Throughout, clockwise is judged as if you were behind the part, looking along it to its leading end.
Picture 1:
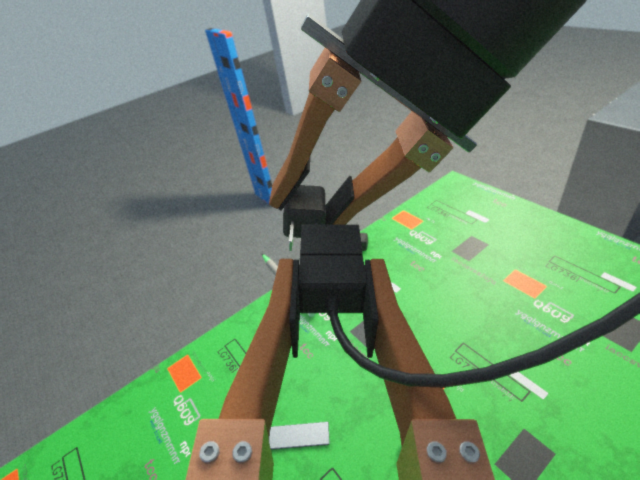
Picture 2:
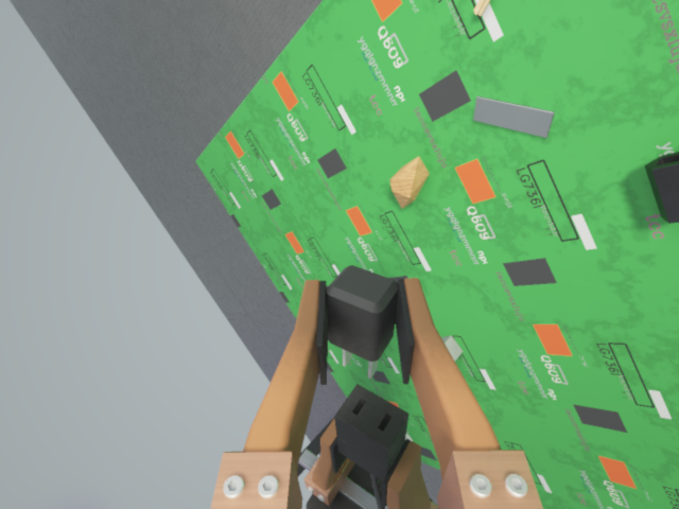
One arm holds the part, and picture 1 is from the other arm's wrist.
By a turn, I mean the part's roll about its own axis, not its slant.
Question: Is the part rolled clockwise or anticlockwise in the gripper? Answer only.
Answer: Clockwise
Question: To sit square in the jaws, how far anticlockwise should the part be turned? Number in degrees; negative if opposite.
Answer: 30
